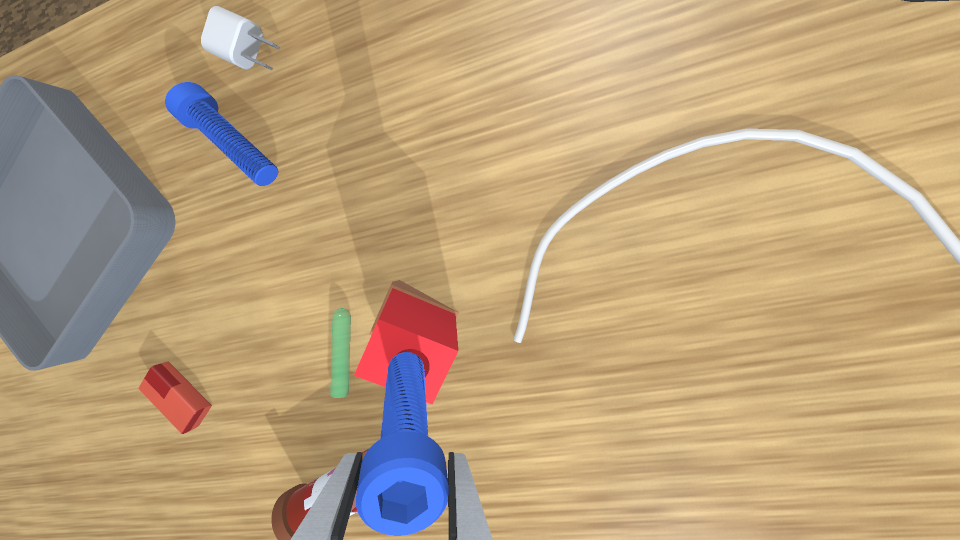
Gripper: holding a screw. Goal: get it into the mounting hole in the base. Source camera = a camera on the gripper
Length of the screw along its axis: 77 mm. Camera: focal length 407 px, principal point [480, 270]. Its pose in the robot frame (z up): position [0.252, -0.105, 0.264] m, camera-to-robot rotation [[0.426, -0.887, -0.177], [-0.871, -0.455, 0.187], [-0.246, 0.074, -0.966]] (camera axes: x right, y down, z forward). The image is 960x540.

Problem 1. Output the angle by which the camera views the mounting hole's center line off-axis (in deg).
27.1
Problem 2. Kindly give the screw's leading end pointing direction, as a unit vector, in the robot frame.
[-0.03, 0.43, -0.90]
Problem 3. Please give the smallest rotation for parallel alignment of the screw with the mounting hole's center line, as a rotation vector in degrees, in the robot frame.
[-4, -2, -1]
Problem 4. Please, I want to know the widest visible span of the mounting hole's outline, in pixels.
38
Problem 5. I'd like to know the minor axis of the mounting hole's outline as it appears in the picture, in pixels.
34
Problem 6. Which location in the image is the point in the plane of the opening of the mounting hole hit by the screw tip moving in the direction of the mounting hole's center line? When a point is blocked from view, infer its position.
[406, 365]
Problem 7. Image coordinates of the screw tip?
[406, 367]
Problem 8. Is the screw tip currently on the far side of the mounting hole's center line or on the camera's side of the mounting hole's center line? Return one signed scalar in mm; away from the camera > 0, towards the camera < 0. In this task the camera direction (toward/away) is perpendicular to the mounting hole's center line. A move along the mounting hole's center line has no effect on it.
-0.4
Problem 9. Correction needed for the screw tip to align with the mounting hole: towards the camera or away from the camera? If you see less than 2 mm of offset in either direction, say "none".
none
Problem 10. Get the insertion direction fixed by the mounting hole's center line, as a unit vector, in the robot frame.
[0.00, 0.36, -0.93]
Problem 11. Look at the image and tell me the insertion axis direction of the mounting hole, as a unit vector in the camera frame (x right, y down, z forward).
[-0.09, -0.23, 0.97]
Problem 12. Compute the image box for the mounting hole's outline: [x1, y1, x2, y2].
[391, 349, 429, 383]
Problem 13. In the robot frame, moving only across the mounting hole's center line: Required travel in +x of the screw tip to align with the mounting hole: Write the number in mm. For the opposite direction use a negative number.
0.1
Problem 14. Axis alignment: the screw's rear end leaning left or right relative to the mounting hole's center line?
right
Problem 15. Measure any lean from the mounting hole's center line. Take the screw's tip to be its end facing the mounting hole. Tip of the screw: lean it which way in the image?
Right
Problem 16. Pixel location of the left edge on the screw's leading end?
[389, 365]
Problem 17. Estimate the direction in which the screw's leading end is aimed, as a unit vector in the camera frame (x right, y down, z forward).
[-0.16, -0.24, 0.96]
